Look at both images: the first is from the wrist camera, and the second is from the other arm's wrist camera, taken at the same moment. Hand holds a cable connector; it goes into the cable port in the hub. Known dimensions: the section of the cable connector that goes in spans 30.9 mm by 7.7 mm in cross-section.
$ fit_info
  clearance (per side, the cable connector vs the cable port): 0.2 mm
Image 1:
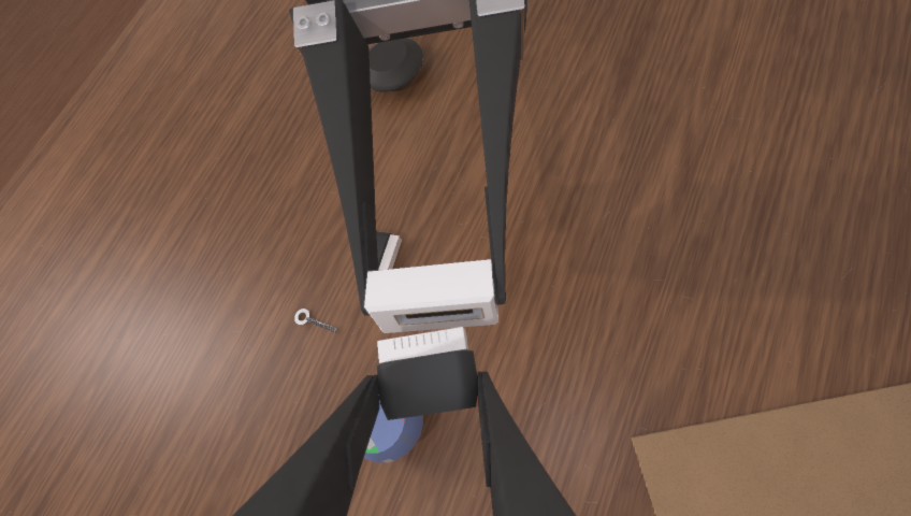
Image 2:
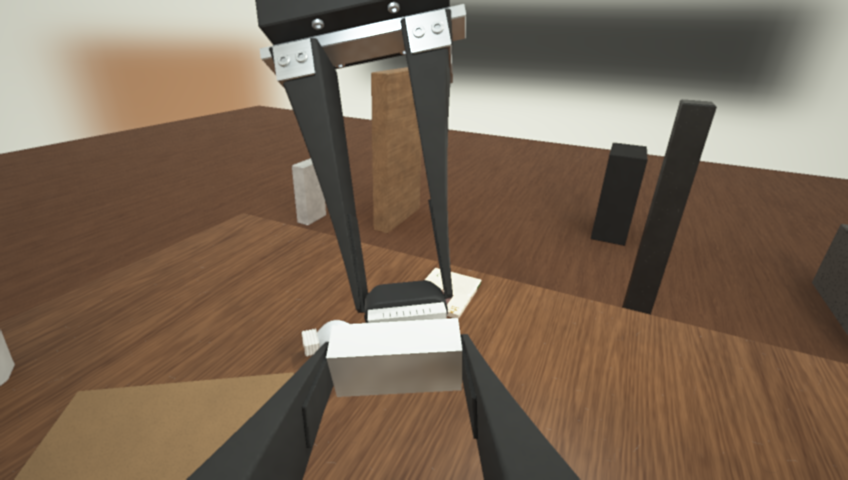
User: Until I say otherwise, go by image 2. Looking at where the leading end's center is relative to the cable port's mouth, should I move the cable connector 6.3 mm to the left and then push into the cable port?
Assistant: No. Swing the cable connector's rear end 4° to the right and 16° toward the viewer, pivoting on its leading end. Then make that move, and push it straight in.
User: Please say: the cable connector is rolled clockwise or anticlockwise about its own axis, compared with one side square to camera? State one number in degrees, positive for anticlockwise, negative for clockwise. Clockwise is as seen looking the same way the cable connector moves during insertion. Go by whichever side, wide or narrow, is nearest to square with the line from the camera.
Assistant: 3
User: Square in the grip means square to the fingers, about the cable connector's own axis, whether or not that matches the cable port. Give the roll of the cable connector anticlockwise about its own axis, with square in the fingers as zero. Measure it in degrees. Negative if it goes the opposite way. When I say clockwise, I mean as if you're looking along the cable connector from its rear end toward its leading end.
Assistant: 7
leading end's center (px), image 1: (421, 334)
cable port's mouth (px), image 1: (439, 316)
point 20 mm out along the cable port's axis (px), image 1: (439, 370)
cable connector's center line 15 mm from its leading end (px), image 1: (427, 378)
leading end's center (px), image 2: (407, 324)
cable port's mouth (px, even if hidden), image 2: (391, 337)
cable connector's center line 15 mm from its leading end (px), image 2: (405, 306)
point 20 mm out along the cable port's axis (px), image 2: (392, 301)
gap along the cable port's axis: 6.5 mm
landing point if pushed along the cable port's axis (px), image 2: (408, 337)
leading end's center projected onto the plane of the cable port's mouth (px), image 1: (422, 318)
